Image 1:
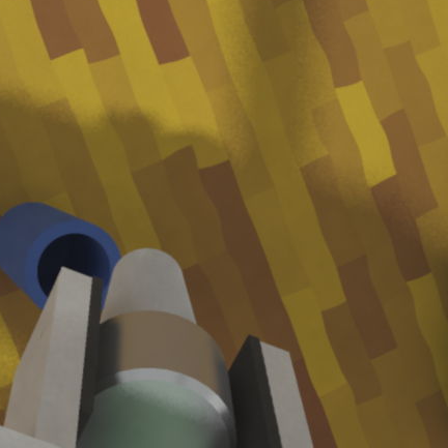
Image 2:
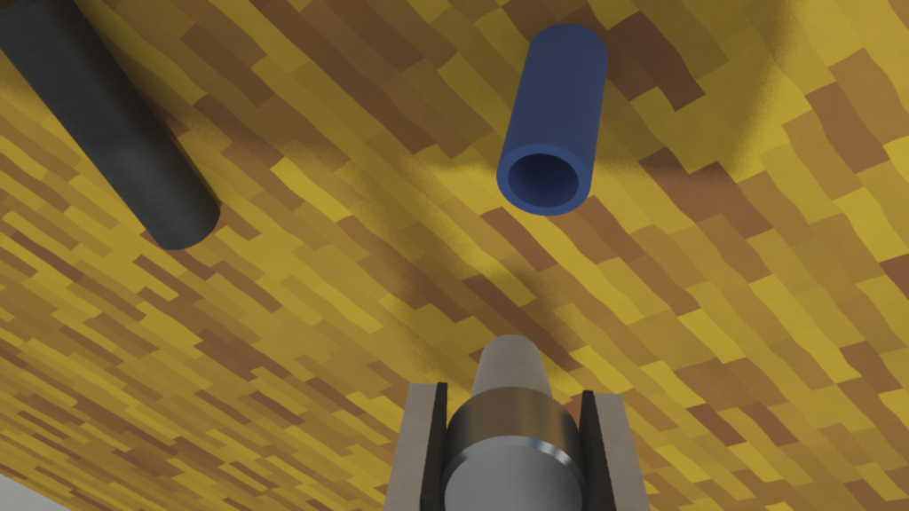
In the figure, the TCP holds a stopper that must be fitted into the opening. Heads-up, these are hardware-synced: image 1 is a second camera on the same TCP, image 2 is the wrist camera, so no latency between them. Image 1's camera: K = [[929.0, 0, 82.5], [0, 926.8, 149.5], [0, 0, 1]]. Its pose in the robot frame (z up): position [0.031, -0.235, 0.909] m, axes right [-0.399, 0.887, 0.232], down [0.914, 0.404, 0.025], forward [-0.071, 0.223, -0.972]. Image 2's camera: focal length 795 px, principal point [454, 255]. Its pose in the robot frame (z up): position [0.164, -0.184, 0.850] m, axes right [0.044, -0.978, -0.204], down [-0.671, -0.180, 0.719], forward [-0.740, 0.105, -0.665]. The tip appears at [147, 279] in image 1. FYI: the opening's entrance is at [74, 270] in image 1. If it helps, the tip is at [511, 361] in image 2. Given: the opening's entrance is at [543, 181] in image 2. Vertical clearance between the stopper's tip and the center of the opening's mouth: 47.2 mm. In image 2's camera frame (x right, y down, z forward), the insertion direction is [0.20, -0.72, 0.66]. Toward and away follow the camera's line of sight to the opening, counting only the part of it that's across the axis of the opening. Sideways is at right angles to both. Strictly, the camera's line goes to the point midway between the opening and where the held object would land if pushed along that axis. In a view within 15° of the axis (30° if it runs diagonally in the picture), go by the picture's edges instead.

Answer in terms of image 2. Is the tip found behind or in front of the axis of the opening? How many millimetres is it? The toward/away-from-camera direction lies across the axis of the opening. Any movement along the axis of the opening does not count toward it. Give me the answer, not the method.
Behind, 6 mm

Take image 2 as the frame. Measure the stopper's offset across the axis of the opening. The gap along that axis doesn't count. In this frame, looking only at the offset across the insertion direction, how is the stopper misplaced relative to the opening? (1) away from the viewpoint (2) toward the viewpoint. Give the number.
1

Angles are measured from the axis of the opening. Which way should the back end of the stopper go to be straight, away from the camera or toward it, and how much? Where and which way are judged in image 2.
Away from the camera, 26 degrees.

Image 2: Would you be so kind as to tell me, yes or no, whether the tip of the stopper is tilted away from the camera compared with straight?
Yes

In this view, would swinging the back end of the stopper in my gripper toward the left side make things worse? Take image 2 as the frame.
No
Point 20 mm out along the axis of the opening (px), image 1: [96, 285]
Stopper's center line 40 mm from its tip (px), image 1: [149, 435]
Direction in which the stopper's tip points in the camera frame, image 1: [0.06, -0.37, 0.93]
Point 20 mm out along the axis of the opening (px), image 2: [530, 242]
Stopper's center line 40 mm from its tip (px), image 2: [512, 493]
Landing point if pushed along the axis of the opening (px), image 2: [542, 200]
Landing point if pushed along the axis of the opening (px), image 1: [82, 244]
